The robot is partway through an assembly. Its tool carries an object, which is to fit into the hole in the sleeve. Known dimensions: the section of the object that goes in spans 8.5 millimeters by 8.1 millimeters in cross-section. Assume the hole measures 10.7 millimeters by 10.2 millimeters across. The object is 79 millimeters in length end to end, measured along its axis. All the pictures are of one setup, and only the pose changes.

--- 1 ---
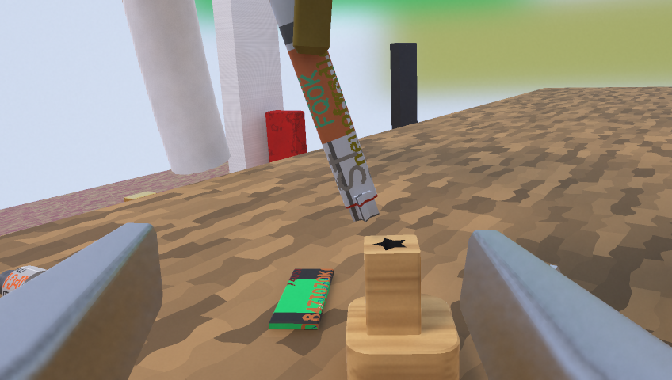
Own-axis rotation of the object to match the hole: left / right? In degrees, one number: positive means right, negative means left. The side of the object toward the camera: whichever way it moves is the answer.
-14.2
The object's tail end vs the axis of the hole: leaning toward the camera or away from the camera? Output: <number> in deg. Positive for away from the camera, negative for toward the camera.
-6.9
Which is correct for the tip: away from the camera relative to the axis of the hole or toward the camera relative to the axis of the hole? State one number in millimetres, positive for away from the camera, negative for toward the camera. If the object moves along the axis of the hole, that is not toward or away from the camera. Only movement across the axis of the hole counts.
7.5
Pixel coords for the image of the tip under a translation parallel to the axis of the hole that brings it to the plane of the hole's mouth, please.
[367, 236]

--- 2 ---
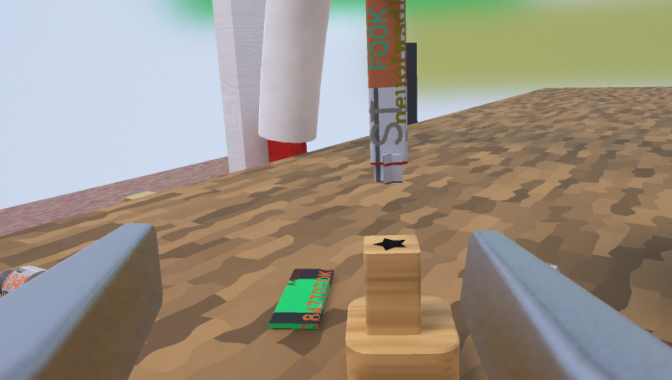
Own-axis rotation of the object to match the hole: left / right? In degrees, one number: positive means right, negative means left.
0.0
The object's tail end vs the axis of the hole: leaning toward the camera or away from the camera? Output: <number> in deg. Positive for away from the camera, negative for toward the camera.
0.0
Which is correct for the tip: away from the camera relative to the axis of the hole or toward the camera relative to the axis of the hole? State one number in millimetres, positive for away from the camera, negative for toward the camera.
0.0
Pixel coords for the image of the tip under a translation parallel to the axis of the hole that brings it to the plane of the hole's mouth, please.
[391, 243]

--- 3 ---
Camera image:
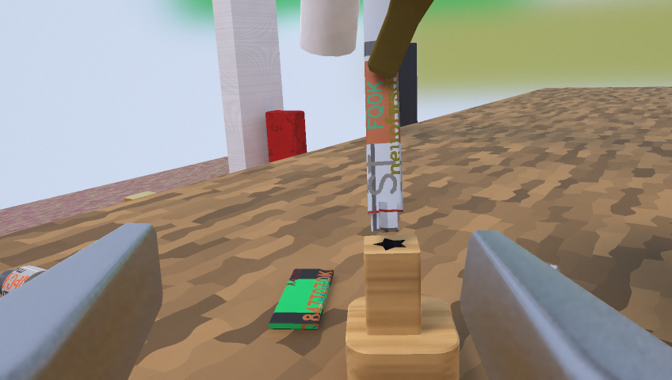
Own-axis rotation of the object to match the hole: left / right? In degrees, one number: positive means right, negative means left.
6.3
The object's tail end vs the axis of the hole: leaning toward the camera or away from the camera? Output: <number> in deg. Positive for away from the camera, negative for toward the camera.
26.4
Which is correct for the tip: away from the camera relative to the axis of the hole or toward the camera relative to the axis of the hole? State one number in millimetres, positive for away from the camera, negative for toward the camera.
0.6
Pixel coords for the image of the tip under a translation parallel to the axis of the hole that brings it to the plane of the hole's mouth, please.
[386, 243]
